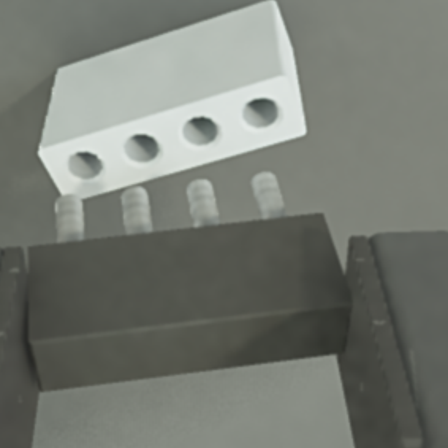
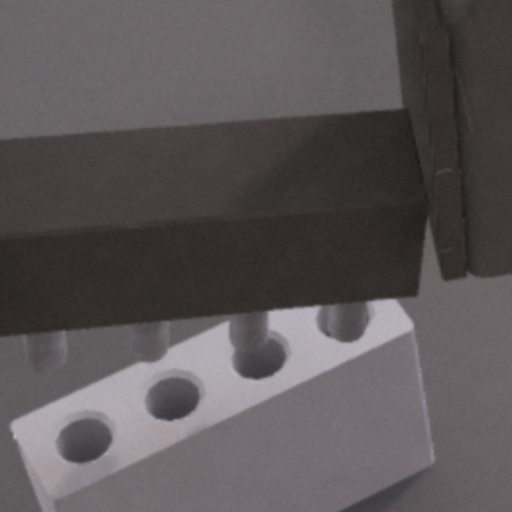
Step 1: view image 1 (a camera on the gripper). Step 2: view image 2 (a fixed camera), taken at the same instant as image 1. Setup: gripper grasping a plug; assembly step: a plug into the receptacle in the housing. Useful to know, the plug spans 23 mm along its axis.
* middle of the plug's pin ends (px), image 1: [166, 191]
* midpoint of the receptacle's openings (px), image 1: [170, 142]
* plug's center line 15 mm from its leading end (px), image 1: [183, 289]
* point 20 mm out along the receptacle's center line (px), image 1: [166, 250]
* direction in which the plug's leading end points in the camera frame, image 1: [-0.13, -0.66, 0.74]
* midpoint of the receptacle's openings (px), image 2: [214, 374]
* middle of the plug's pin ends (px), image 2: [198, 341]
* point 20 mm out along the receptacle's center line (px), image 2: [173, 218]
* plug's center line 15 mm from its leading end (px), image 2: [197, 233]
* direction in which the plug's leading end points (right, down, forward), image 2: [-0.17, 0.54, 0.83]
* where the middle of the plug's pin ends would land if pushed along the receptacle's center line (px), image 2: [213, 395]
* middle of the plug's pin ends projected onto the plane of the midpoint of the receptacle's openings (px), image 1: [168, 155]
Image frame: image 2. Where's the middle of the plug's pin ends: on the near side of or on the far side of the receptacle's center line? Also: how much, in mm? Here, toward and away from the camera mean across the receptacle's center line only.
near side, 2.1 mm
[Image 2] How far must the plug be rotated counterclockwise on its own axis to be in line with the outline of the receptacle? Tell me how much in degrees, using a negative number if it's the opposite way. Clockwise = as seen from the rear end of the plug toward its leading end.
19.0
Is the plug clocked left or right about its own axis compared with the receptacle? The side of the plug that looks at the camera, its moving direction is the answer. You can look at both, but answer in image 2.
left
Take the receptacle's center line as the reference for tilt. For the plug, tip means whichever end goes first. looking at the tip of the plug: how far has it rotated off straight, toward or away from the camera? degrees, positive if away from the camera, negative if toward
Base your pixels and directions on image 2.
+7.3°
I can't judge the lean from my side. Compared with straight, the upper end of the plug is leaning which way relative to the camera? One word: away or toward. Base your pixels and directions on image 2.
toward
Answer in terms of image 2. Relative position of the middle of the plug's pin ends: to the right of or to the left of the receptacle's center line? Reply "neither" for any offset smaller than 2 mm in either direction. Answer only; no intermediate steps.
neither
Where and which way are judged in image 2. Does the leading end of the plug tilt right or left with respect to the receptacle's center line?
left
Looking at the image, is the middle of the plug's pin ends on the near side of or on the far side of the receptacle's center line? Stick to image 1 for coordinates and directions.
far side
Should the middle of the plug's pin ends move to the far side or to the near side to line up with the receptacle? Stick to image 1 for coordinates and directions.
near side
